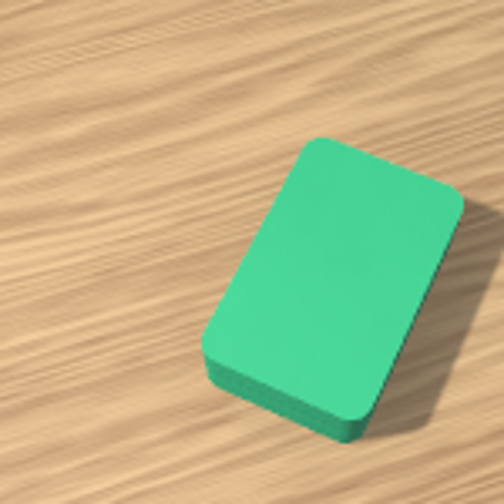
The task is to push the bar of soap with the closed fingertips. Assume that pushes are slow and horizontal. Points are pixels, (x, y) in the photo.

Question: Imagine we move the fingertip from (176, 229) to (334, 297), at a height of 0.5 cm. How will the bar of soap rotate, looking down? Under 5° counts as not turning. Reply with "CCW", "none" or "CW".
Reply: none
